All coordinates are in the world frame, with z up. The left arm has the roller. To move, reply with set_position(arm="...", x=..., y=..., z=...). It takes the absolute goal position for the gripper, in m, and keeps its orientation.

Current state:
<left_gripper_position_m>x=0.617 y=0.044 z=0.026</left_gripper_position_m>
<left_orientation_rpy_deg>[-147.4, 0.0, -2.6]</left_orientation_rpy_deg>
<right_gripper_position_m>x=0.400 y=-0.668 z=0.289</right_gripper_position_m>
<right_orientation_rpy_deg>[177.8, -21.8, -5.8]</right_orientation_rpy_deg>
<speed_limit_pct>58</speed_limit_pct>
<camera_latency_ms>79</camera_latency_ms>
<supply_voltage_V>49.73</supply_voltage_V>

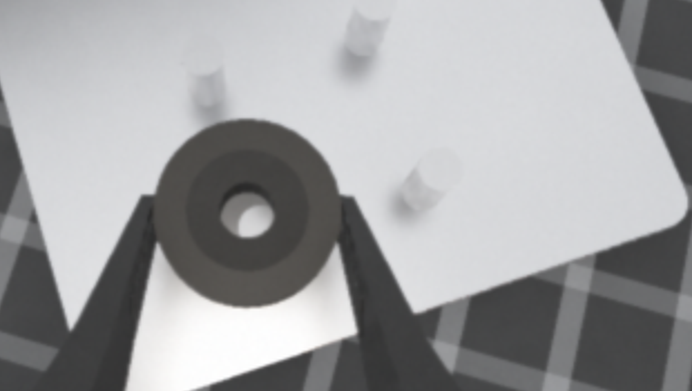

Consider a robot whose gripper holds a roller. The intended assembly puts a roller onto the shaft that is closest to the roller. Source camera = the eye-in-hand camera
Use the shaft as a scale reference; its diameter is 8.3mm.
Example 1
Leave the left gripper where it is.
set_position(arm="left", x=0.617, y=0.044, z=0.026)
